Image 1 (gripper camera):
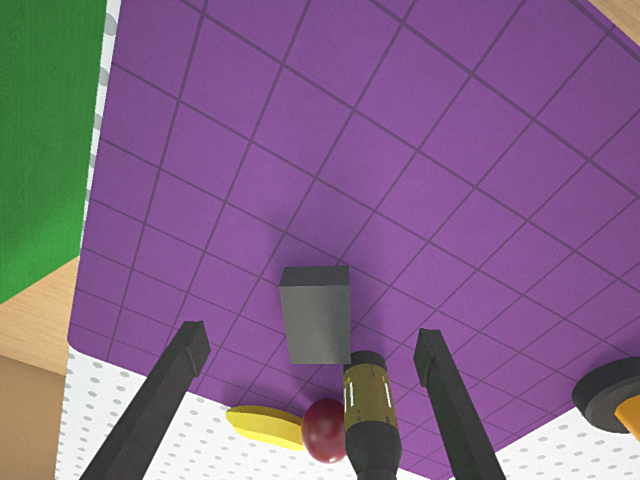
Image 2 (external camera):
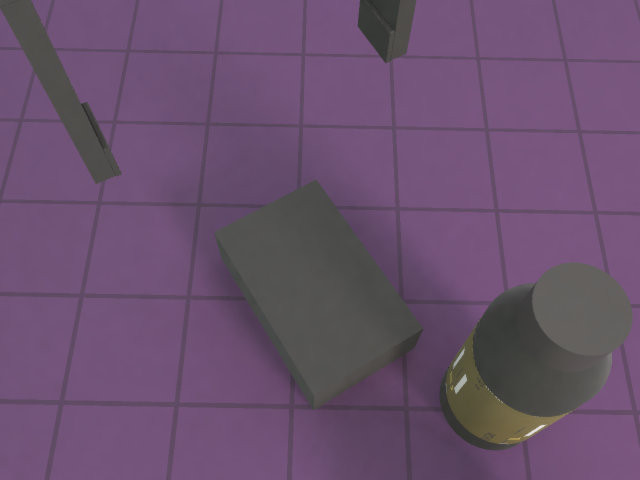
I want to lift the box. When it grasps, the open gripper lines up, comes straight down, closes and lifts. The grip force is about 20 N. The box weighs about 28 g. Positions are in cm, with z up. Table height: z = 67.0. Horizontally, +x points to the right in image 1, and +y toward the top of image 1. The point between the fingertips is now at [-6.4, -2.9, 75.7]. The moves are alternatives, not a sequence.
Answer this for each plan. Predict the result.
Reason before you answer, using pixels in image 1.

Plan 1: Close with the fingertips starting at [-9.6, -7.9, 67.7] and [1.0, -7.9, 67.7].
Open fingertips: [281, 306] and [407, 310]
Their height above the table: 0.7 cm
Way in: clear.
The fingers overlap it by 1.9 cm from their tips.
Width at the pads: 5.1 cm
Once gripped, the pads press on it head-on.
Weight: about 28 g
Center of mass: [318, 316], 0.4 cm horizontally from the middle of where it's gripped
The pads can hold that.
Answer: It's held firmly, and lifts cleanly.

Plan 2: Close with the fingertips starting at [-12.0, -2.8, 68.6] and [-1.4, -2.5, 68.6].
Open fingertips: [241, 261] and [386, 261]
Their height above the table: 1.6 cm
Way in: clear.
Between the pads: nothing. They close 0.3 cm to the side of it.
Answer: The fingers miss it, and close on air.

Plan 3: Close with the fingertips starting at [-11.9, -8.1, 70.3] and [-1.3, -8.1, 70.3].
Open fingertips: [245, 330] and [383, 335]
Their height above the table: 3.3 cm
Way in: clear.
Between the pads: nothing. They close 0.7 cm short of it.
Answer: The fingers miss it, and close on air.

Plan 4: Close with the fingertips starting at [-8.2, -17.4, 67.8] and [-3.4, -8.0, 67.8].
Open fingertips: [301, 382] and [354, 311]
Their height above the table: 0.8 cm
Way in: a finger hits the box at [350, 323].
Answer: A finger hits the box on the way in.

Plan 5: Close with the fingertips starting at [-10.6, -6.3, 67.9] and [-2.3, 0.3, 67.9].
Open fingertips: [267, 293] and [376, 221]
Their height above the table: 0.9 cm
Way in: clear.
The fingers overlap it by 1.7 cm from their tips.
They meet a corner or a slope.
That's too steep for friction to hold.
Answer: It slips out as the fingers close.

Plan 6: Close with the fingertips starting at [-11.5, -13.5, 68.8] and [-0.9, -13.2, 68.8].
Open fingertips: [261, 362] and [379, 364]
Their height above the table: 1.8 cm
Way in: a finger hits the bottle at [391, 457].
Answer: A finger hits the bottle on the way in.
